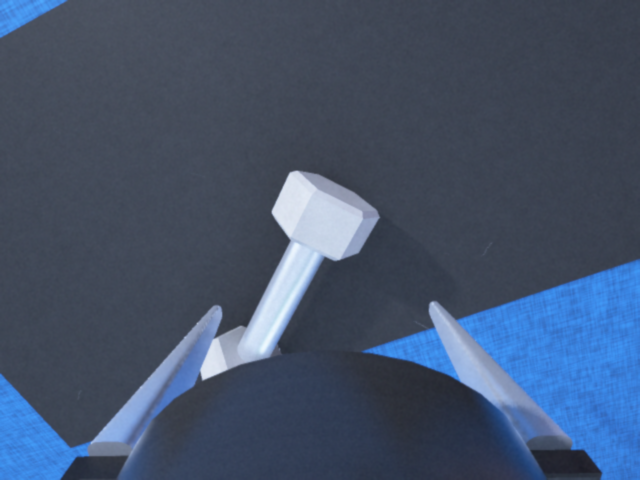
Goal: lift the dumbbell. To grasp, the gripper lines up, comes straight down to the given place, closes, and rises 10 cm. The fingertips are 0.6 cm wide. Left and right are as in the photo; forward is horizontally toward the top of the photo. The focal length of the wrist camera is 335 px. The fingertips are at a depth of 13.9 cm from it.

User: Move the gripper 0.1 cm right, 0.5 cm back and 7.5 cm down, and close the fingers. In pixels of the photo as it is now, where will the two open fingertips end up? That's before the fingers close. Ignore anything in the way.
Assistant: (256, 252) and (393, 249)

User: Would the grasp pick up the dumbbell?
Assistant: No.

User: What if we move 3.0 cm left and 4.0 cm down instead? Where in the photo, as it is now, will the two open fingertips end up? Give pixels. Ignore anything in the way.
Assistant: (186, 269) and (349, 266)

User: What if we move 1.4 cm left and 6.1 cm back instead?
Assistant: (205, 421) and (385, 418)
